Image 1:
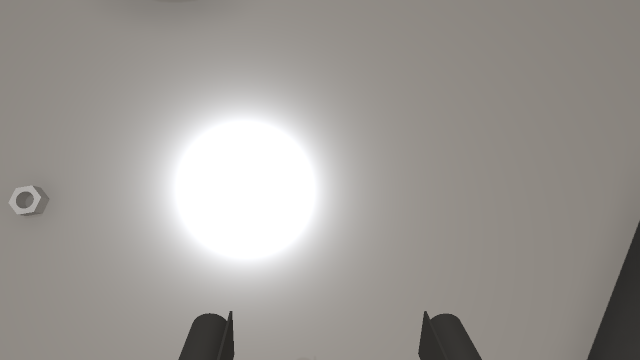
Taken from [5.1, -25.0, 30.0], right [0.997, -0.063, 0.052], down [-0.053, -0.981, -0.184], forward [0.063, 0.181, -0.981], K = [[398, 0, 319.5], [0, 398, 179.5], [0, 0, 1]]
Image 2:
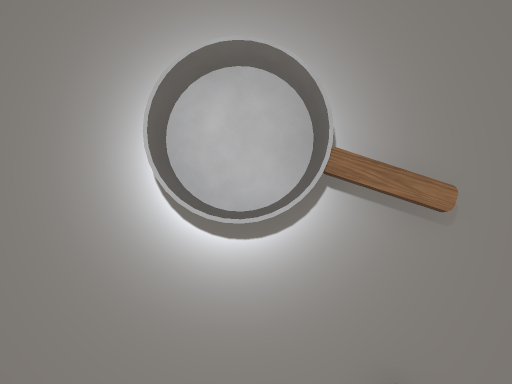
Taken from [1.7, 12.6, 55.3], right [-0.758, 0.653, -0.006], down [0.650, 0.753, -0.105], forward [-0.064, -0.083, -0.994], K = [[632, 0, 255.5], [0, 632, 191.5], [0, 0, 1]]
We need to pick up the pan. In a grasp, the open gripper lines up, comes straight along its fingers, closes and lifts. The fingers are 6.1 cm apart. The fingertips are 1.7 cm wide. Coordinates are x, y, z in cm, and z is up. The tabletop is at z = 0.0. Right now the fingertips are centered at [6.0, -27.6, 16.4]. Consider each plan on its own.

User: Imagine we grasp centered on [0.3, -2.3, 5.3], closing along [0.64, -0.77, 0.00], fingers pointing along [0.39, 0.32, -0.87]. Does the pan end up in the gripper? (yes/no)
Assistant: no

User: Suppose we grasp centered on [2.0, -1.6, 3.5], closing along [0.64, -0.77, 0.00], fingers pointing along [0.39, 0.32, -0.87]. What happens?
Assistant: It swings in the fingers, since they grip too far from its center of mass.
